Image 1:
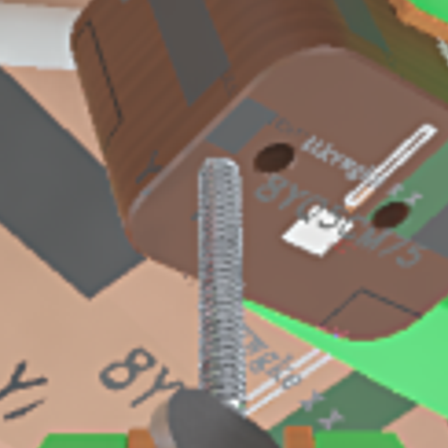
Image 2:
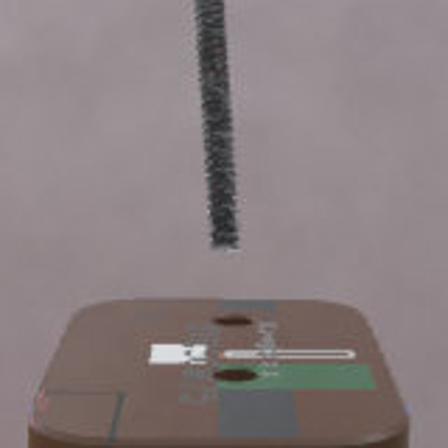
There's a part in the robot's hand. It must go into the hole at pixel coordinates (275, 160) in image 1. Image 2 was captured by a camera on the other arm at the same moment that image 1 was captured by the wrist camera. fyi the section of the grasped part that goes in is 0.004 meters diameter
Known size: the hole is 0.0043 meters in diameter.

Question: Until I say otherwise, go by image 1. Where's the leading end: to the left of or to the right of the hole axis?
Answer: Left
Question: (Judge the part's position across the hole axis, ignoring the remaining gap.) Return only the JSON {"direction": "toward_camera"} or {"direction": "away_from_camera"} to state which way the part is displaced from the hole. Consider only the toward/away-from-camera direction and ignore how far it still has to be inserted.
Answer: {"direction": "toward_camera"}
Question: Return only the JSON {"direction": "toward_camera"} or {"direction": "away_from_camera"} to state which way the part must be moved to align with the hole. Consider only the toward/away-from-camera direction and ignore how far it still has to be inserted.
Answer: {"direction": "away_from_camera"}
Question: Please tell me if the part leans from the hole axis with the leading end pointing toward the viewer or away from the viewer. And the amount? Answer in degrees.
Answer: 12 deg away
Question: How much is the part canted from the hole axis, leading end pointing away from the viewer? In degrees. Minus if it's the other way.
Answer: 12
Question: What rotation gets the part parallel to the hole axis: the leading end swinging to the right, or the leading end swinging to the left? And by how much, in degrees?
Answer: 12 deg left
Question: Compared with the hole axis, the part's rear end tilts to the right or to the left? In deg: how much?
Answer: 12 deg left
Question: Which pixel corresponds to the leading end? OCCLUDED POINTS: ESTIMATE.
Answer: x=219, y=172
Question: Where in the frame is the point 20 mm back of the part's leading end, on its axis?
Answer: x=221, y=316
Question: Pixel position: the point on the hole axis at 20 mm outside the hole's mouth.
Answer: x=337, y=310
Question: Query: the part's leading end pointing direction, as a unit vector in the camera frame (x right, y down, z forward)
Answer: [0.02, -0.52, 0.85]
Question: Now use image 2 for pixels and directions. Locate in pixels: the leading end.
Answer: x=225, y=251
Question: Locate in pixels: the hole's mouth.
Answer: x=233, y=320
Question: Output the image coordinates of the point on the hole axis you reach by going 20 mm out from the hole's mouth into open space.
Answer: x=234, y=134
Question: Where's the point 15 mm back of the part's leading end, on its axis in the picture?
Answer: x=217, y=121
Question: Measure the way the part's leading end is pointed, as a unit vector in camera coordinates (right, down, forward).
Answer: [0.07, 0.98, -0.20]
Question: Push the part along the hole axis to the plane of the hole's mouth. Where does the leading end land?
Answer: x=225, y=297
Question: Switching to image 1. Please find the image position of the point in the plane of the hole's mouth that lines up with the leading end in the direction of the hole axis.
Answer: x=205, y=133
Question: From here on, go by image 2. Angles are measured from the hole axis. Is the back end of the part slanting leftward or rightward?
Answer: It slants leftward.
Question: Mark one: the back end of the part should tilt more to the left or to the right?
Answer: right
